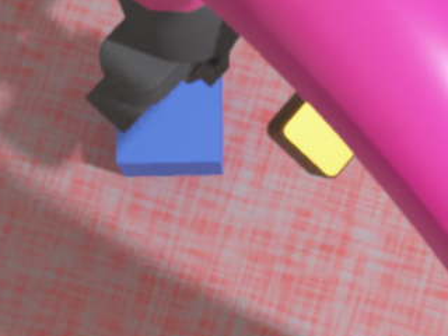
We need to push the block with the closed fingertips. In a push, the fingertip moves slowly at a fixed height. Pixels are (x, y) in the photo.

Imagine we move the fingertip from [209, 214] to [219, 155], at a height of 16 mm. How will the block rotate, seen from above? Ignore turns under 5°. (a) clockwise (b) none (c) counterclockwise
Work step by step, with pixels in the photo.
In the photo, it goes mostly up.
The center of mass is at [171, 118].
The push's line passes right of the center of mass.
Pushing up, right of the center of mass, turns it counterclockwise.
Answer: c
